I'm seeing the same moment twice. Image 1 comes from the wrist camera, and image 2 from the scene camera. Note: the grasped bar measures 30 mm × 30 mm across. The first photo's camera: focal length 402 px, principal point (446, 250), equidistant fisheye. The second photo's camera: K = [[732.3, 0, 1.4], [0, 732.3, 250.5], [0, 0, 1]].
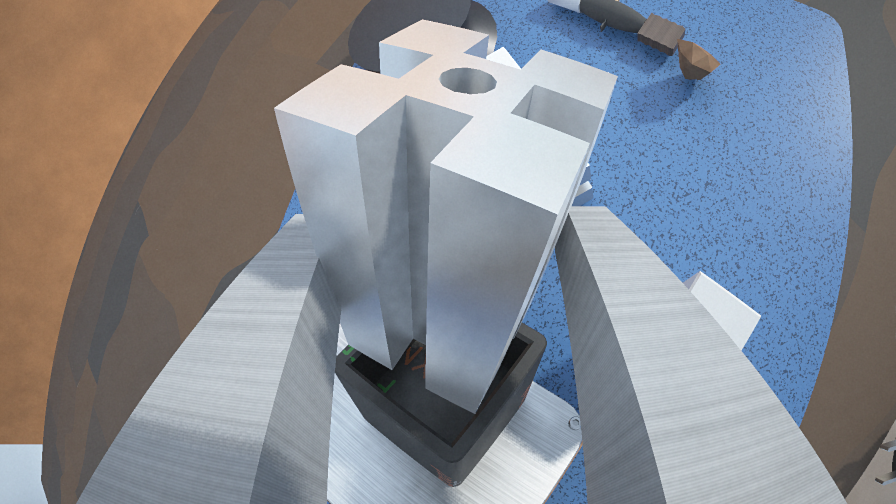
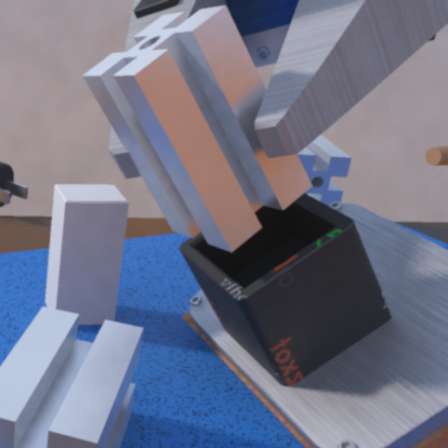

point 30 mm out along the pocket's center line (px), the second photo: (221, 156)

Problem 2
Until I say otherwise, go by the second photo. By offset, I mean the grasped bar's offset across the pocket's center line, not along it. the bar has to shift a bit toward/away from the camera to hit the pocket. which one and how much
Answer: away, 0.6 mm

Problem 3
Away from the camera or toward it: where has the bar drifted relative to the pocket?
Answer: Toward it
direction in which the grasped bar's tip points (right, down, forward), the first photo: [-0.05, 0.61, 0.79]
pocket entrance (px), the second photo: (259, 234)
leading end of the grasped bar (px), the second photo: (238, 209)

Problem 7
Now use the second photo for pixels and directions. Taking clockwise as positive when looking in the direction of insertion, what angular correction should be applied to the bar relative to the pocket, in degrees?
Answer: 10°

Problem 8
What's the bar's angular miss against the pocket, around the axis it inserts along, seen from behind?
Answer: 10 degrees counterclockwise

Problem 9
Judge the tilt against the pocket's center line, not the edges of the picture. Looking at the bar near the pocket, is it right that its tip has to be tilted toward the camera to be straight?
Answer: No
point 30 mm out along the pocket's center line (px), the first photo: (433, 277)
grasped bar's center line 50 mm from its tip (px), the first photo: (463, 126)

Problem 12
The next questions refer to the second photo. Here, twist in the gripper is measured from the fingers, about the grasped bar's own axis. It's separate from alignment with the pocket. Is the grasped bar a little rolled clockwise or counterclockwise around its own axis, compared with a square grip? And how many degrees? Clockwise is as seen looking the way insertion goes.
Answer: clockwise, 29°
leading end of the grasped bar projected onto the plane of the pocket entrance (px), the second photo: (253, 238)
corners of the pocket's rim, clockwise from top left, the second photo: (192, 244), (273, 188), (336, 224), (243, 286)
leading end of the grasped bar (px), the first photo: (444, 323)
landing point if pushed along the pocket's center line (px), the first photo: (445, 348)
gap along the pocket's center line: 11.6 mm
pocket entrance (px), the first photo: (439, 354)
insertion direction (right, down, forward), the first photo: [0.03, 0.67, 0.75]
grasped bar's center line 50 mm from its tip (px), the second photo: (160, 63)

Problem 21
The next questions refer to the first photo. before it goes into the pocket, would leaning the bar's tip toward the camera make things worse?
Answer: no

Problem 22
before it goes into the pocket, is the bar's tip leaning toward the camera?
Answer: no

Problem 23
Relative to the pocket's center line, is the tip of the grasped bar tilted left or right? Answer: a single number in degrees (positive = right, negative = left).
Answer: -4

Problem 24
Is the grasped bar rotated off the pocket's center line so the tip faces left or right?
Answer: left
